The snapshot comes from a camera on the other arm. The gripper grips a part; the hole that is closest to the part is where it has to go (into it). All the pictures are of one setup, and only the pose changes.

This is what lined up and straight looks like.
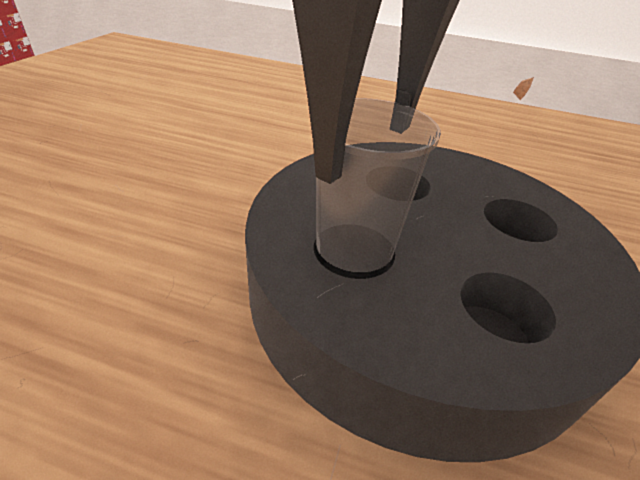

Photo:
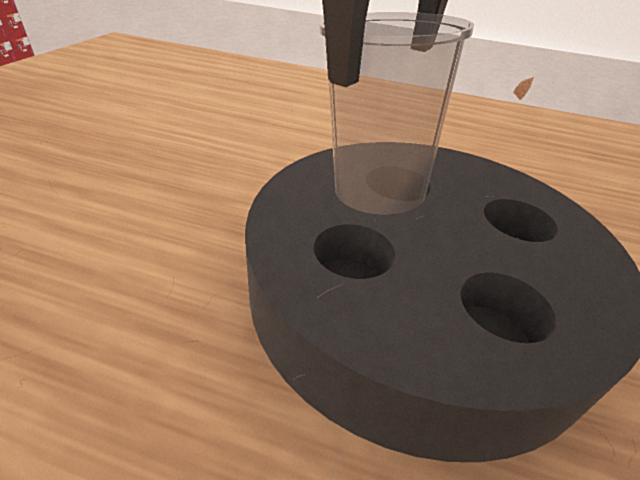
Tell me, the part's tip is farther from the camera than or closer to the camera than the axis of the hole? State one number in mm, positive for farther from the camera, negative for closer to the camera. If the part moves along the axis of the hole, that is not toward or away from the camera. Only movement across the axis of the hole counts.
-2
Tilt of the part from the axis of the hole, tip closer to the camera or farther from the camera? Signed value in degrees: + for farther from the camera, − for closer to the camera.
-2
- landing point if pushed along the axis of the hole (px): x=366, y=255
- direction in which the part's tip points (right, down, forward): [0.01, 0.79, 0.61]
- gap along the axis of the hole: 31 mm

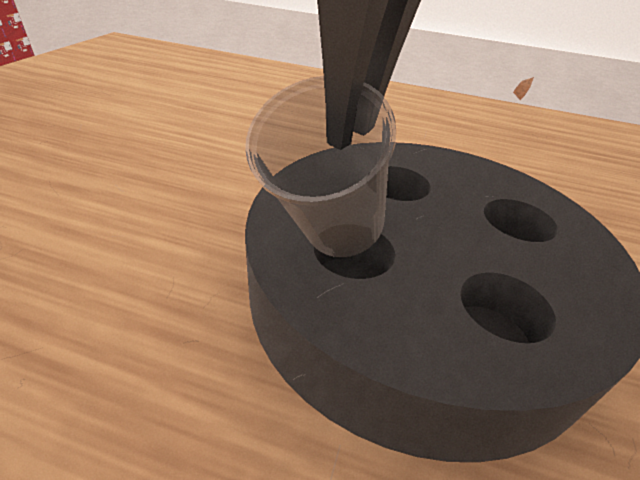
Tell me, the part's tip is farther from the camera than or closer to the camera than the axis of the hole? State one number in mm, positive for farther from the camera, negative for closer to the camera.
0
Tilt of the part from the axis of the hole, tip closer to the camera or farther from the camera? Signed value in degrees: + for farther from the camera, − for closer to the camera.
28
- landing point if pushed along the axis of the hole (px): x=339, y=246
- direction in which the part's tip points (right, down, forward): [0.18, 0.38, 0.91]
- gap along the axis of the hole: 14 mm

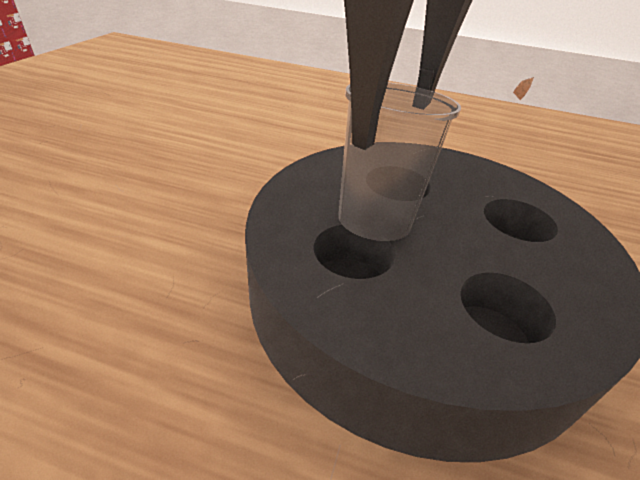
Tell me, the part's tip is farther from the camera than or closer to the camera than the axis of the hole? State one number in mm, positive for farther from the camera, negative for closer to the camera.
16
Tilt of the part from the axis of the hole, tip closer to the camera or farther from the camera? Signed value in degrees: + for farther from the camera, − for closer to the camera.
-6
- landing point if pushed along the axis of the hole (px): x=372, y=228
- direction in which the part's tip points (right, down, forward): [-0.12, 0.81, 0.57]
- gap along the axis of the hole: 5 mm

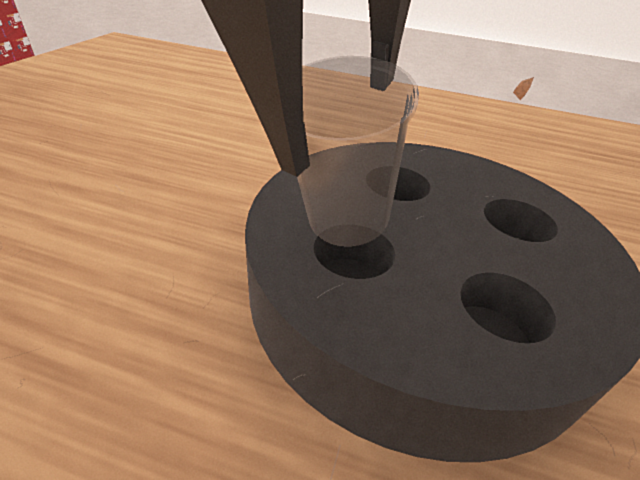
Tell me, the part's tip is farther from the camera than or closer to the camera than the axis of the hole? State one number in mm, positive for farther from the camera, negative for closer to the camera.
2
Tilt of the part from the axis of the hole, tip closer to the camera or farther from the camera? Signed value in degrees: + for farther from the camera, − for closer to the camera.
14
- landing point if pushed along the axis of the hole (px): x=344, y=244
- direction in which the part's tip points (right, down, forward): [0.08, 0.59, 0.80]
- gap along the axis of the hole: 16 mm

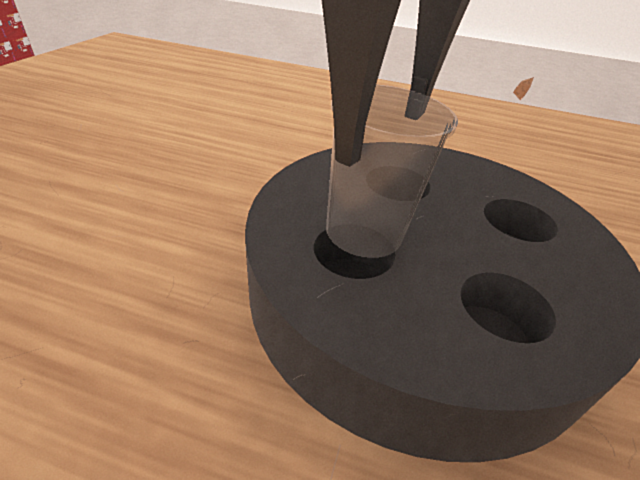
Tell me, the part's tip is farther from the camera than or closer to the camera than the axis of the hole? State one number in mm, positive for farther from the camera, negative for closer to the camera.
5
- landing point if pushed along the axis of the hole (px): x=362, y=242
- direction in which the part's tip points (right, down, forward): [-0.12, 0.75, 0.66]
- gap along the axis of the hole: 6 mm

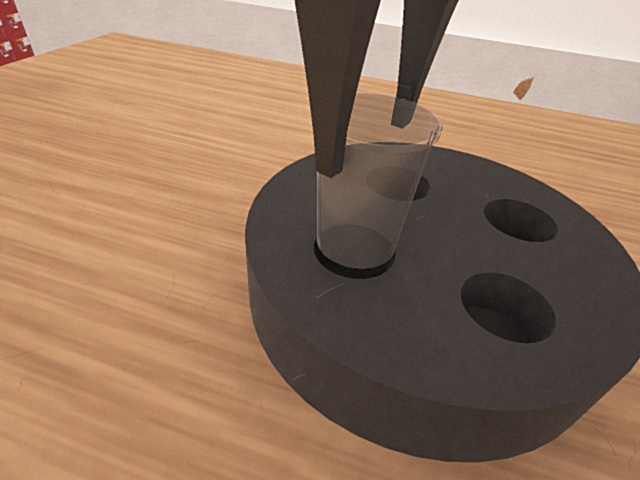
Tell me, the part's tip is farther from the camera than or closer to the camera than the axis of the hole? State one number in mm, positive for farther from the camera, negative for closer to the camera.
0
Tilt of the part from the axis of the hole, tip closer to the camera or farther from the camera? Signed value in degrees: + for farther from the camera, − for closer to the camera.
0
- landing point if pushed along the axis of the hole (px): x=354, y=249
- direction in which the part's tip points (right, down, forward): [-0.07, 0.75, 0.66]
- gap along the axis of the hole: 5 mm

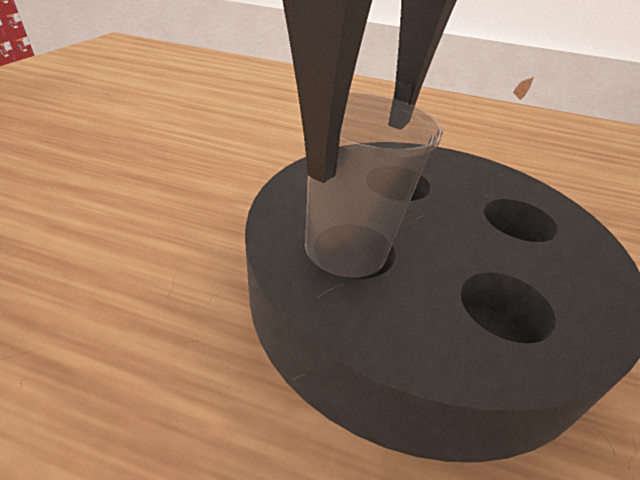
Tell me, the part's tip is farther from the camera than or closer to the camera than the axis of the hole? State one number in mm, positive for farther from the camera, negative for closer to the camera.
-8
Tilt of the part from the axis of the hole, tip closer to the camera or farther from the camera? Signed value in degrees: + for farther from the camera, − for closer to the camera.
-1
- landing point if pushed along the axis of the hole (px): x=344, y=261
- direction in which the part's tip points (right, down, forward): [-0.12, 0.75, 0.65]
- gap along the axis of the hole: 7 mm
